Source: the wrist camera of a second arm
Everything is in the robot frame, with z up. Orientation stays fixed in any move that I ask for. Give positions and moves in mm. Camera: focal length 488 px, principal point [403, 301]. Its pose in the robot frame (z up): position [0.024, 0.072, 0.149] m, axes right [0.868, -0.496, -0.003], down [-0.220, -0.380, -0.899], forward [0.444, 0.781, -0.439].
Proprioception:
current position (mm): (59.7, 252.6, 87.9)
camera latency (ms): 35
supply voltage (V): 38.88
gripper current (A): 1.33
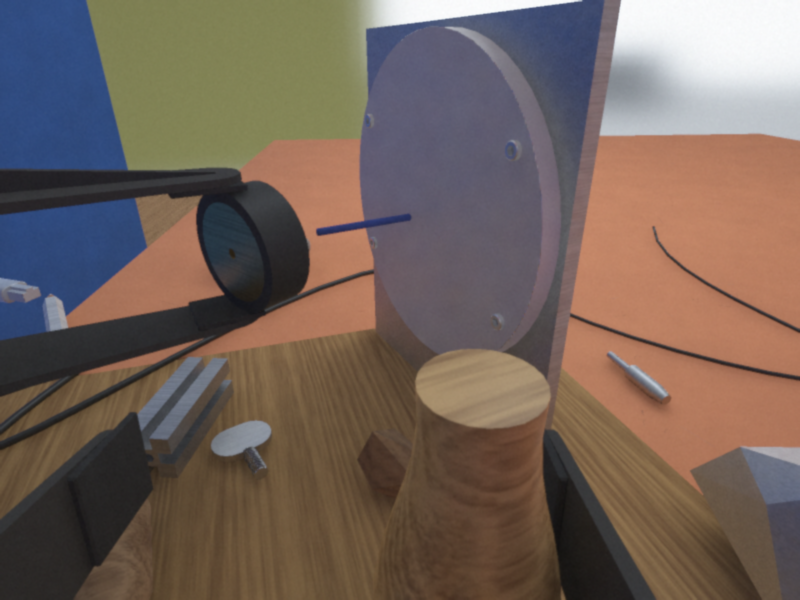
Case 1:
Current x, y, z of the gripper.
(59.7, 252.6, 87.9)
